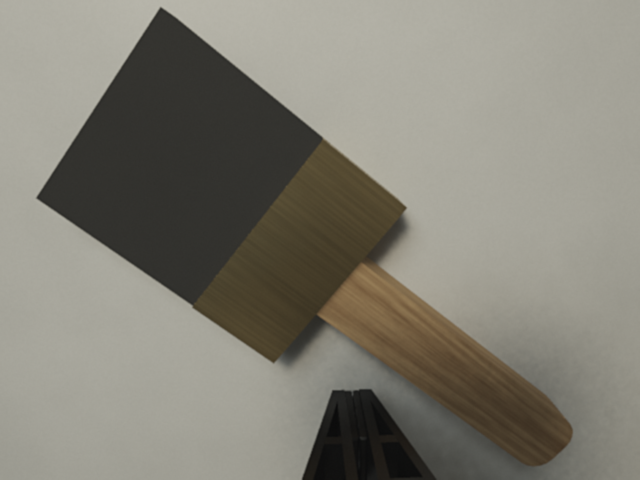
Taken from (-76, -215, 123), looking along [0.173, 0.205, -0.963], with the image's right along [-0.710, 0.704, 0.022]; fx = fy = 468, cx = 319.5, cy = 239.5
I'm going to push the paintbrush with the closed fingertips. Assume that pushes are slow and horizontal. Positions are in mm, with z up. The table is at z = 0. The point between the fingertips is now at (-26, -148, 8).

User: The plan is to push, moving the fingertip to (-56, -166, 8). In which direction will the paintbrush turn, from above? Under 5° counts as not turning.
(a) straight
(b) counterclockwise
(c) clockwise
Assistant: b
